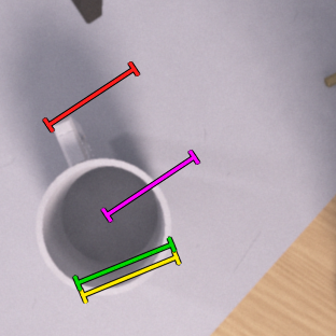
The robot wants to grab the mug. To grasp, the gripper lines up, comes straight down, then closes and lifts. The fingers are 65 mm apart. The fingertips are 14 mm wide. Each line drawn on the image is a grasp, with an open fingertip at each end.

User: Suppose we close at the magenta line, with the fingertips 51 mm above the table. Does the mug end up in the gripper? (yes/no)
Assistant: yes
